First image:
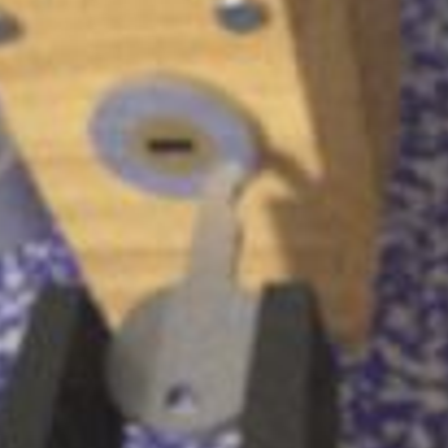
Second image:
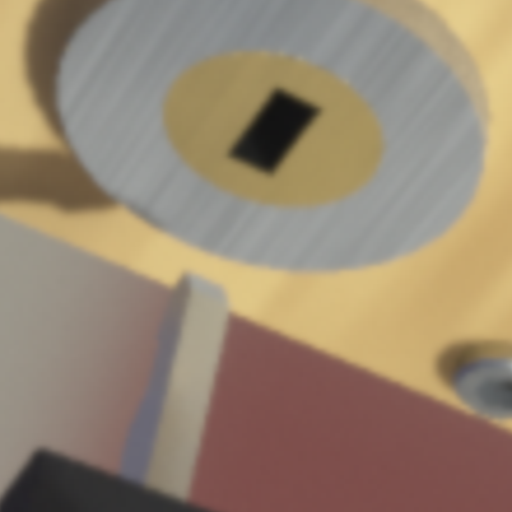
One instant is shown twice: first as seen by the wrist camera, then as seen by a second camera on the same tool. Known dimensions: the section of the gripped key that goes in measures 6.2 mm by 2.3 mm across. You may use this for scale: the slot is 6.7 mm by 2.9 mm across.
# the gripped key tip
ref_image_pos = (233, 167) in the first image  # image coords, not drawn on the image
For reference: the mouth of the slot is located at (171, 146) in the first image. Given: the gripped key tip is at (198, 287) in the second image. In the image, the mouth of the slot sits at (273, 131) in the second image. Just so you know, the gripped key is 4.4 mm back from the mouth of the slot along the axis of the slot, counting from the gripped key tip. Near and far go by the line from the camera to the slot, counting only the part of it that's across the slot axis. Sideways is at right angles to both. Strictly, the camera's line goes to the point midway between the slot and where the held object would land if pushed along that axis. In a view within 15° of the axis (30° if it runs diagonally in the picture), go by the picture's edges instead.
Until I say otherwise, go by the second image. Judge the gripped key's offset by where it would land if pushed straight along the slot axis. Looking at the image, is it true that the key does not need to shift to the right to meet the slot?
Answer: No
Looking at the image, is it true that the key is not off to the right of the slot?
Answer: Yes
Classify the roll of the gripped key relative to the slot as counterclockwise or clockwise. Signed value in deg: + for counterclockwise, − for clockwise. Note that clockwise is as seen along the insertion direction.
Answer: 0
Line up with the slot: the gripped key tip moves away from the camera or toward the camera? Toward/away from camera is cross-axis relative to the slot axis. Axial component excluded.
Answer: Toward
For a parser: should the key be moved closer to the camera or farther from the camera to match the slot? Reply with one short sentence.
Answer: It should be moved closer to the camera.
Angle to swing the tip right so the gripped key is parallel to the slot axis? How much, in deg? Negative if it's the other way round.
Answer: 0
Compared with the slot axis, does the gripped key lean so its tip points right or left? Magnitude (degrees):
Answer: 0°
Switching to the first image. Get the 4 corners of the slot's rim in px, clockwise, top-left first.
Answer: (145, 139), (192, 138), (196, 152), (150, 153)
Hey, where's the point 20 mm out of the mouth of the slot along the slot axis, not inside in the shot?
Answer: (140, 266)
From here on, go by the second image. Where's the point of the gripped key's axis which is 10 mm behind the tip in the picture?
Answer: (166, 421)
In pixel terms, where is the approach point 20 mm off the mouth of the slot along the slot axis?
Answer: (214, 408)
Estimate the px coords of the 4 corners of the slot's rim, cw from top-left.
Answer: (275, 85), (323, 108), (272, 176), (225, 155)
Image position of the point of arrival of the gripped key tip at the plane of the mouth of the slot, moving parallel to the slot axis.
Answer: (210, 230)
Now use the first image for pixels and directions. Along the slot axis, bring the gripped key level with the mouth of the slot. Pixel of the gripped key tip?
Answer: (239, 142)
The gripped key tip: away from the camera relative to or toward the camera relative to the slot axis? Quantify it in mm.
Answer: 4.1 mm toward
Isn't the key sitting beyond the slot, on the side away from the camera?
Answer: No
